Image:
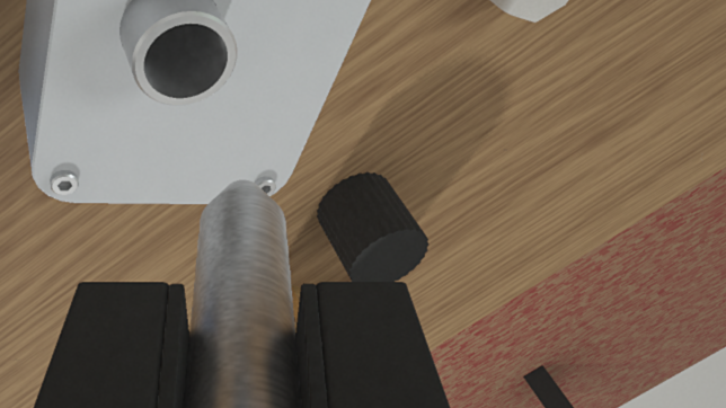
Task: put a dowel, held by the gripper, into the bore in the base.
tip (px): [242, 195]
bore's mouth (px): [186, 62]
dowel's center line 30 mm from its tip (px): [242, 379]
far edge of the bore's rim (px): [200, 93]
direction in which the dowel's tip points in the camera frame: [-0.01, -0.57, 0.82]
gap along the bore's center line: 18.4 mm
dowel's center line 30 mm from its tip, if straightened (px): [335, 395]
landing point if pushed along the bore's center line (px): [205, 114]
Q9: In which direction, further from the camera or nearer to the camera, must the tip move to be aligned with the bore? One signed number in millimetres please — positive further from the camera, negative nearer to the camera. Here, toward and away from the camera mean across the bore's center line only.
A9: -9.9
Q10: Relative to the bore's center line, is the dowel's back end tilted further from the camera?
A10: no
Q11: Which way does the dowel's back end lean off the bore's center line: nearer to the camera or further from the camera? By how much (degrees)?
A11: nearer, 15°
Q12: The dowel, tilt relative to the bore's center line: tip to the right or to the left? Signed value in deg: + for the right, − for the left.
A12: 14
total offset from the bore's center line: 9.9 mm
